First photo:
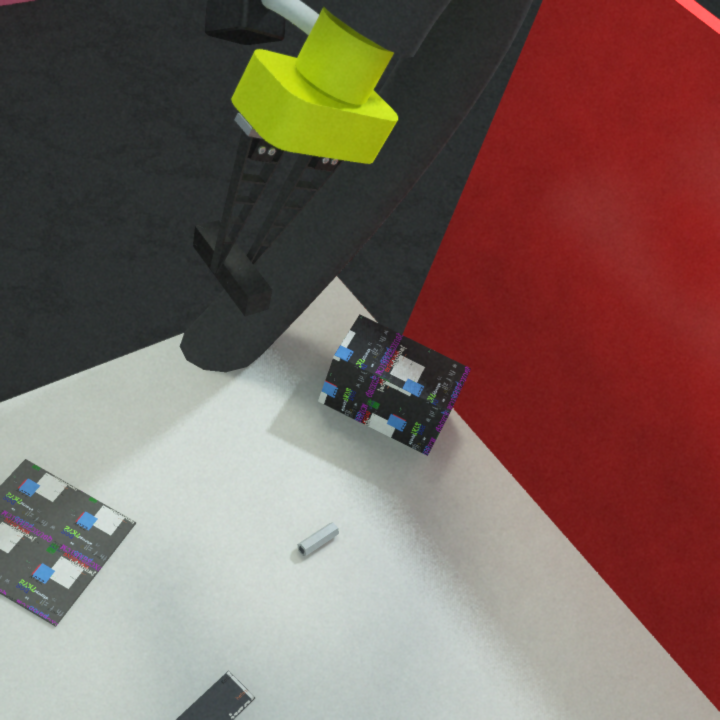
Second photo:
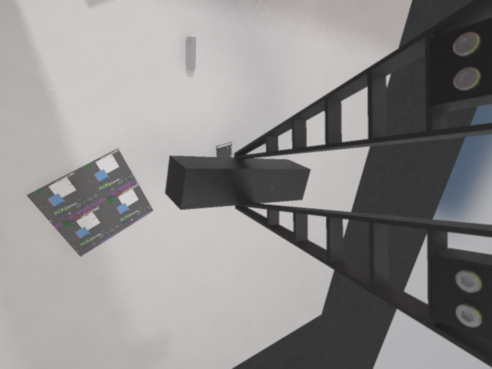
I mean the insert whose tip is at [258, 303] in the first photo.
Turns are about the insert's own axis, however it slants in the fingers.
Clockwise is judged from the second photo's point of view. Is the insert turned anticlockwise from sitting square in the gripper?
No

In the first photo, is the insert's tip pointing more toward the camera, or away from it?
Toward

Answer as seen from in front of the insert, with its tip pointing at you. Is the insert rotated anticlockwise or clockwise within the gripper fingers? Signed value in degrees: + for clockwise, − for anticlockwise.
-21

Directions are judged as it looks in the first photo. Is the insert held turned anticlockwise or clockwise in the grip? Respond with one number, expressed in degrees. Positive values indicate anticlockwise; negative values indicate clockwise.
+21

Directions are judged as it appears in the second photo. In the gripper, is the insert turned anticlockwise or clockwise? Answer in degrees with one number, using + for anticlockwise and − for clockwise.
-21
